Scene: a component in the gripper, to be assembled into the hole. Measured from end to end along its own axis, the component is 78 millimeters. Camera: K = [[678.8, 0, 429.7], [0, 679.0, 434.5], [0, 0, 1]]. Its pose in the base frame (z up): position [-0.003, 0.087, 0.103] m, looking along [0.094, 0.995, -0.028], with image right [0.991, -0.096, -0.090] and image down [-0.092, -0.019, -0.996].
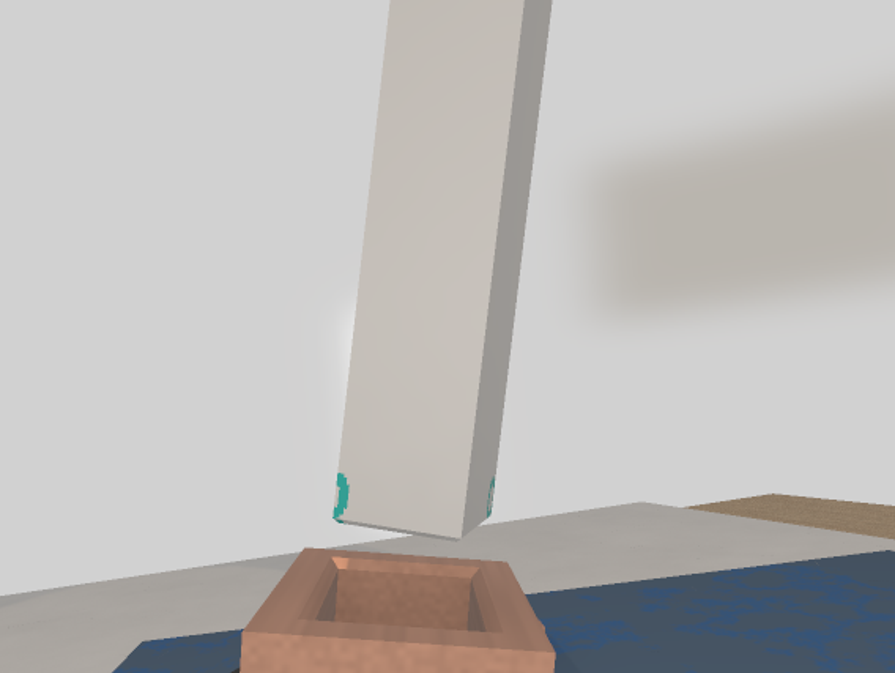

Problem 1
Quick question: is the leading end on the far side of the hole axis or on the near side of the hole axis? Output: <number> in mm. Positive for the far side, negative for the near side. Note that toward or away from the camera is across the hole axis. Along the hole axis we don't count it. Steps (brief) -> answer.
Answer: Leading end at (419,520), hole at (403,589)
Gap along the axis ≈ 7.2 mm
Pushed straight in, it lands at (413,594)
Its miss has a component of 5.0 px to the near side
Scale that way ≈ 2.99 px/mm
Offset = 5.0 / 2.99 = 1.7 mm
Answer: -1.7
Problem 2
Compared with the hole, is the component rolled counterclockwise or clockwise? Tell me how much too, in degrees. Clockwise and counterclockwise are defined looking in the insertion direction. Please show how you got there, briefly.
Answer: Across its leading end, its midline runs from (363,512) to (477,529)
Matched to the hole, that would run from (359,514) to (478,527)
So it's rolled about 15° clockwise
Answer: clockwise, 15°
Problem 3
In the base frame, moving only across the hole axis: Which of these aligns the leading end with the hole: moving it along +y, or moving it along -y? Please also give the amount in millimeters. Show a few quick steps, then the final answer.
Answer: Move right ≈ -1.0 mm, along [0.98, -0.08, -0.16]
Move to the far side ≈ 1.7 mm, along [0.09, 1.00, 0.03]
y: -1.0 × -0.08 + 1.7 × 1.0 = 1.8 mm
Answer: +y, 1.8 mm
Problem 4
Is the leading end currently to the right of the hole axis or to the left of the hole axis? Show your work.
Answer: Leading end at (419,520), hole at (403,589)
Gap along the axis ≈ 7.2 mm
Pushed straight in, it lands at (413,594)
Its miss has a component of 10.2 px right
Scale that way ≈ 10.27 px/mm
Offset = 10.2 / 10.27 = 1.0 mm
Answer: right
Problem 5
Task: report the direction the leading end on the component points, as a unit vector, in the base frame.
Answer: [-0.20, 0.03, -0.98]
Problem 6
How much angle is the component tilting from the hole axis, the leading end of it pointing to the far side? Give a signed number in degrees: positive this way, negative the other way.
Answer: -1
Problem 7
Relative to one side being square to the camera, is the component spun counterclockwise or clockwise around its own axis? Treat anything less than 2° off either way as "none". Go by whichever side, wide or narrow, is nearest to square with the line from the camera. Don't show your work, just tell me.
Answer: clockwise
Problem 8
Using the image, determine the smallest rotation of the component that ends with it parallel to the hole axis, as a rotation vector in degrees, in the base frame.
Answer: [1, -2, 0]
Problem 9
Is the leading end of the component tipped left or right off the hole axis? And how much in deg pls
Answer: left, 2°
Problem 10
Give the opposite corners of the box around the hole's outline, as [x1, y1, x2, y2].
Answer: [312, 559, 489, 628]
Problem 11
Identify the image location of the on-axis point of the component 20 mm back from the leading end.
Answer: (443,311)
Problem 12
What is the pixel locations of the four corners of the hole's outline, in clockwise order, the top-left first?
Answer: (339,559), (471,569), (489,628), (312,615)
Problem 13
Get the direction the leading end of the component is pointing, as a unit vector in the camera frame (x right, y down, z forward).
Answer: [-0.11, 0.99, 0.04]
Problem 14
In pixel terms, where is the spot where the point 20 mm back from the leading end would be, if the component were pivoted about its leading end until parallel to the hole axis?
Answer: (434,310)
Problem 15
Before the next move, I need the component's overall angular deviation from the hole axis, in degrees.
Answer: 3°
